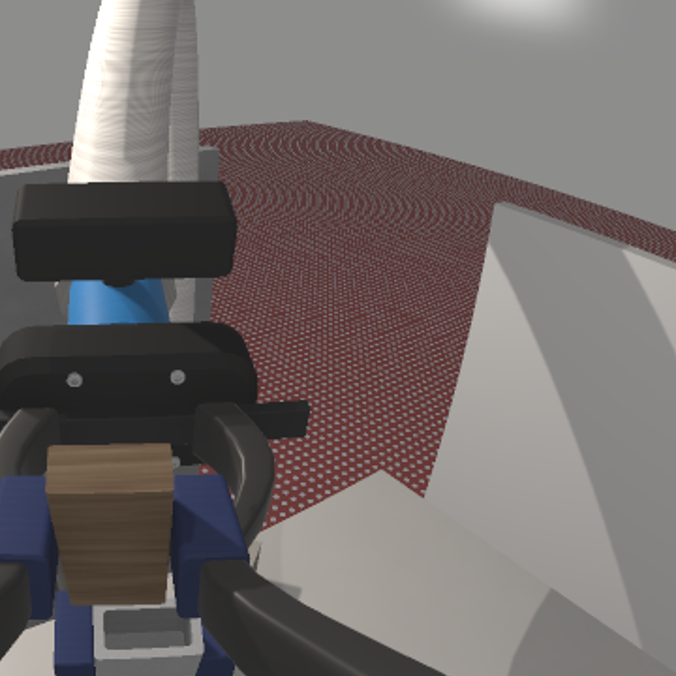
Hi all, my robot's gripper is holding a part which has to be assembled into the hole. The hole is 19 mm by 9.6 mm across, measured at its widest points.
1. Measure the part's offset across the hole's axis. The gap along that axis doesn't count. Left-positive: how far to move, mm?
-6.4 mm
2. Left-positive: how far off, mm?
6.4 mm
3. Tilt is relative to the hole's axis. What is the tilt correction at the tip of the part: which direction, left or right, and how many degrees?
Left, 2°
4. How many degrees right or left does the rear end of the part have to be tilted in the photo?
2° right.
